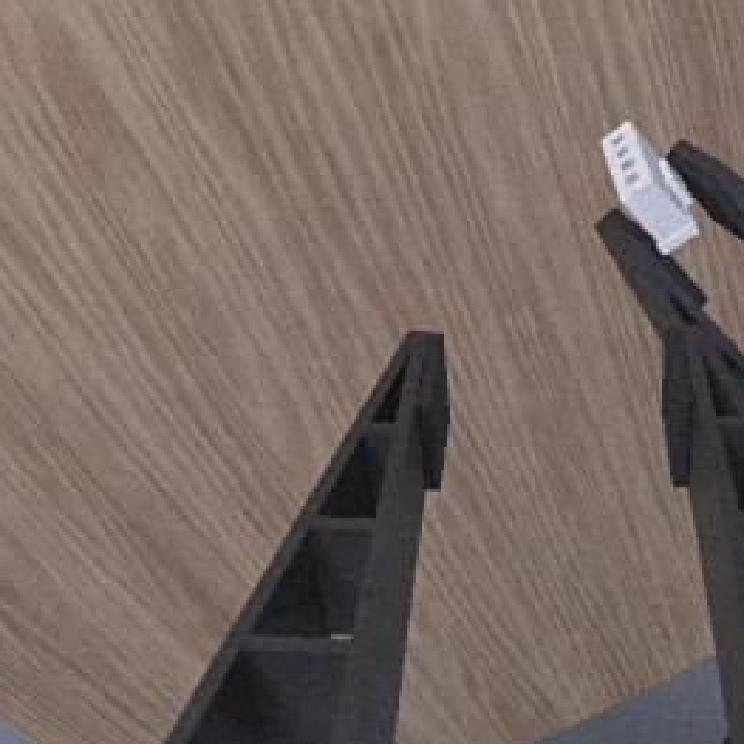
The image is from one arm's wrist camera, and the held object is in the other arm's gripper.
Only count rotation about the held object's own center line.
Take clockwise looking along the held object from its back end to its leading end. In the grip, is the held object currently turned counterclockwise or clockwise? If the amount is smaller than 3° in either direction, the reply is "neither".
Counterclockwise
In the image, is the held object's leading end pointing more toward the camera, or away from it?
Toward
